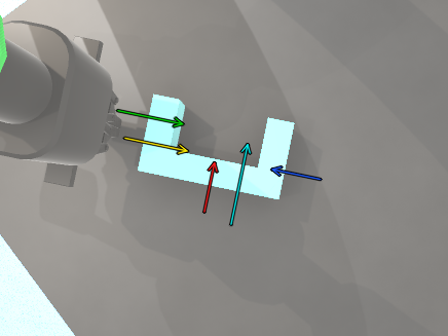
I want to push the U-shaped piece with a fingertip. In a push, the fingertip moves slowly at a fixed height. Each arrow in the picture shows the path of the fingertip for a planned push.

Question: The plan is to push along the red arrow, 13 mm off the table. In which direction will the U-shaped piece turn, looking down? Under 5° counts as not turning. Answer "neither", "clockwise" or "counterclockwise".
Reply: neither
